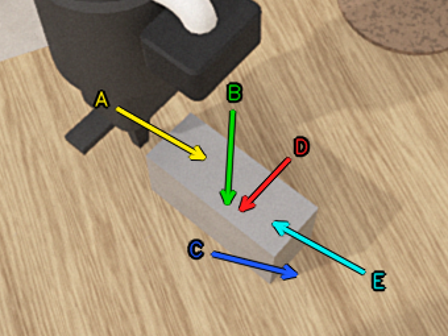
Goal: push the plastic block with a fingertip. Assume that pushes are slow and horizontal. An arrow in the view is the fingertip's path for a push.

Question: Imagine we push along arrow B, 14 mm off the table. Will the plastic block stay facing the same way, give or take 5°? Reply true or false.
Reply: false
